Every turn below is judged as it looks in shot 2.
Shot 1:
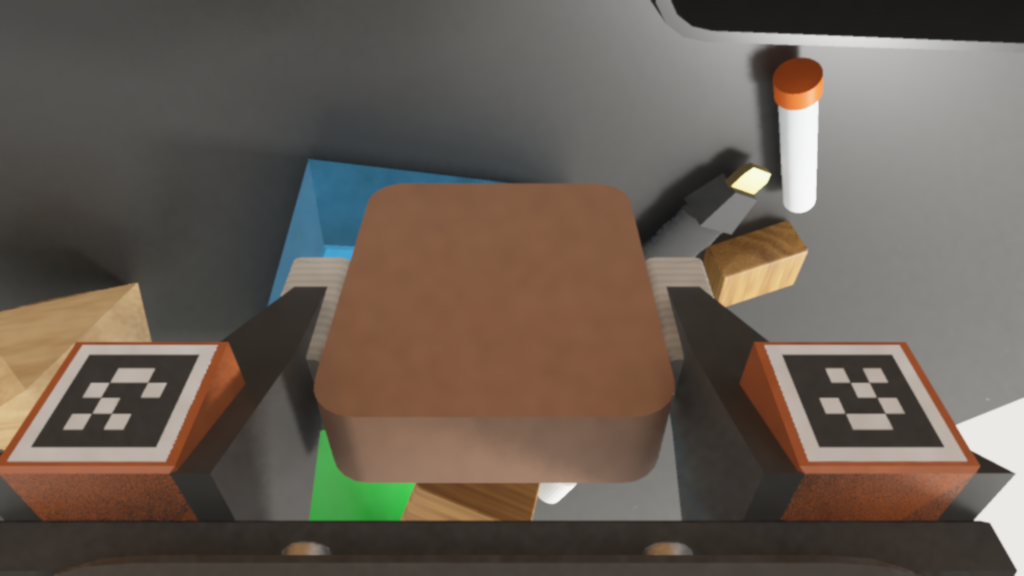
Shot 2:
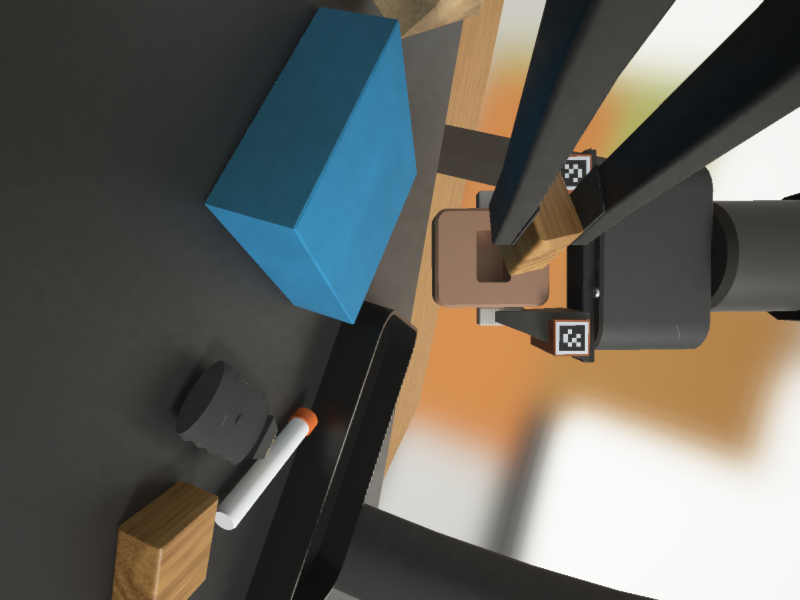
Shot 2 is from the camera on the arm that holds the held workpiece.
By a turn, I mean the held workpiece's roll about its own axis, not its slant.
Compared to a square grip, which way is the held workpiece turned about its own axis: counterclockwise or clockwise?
Counterclockwise
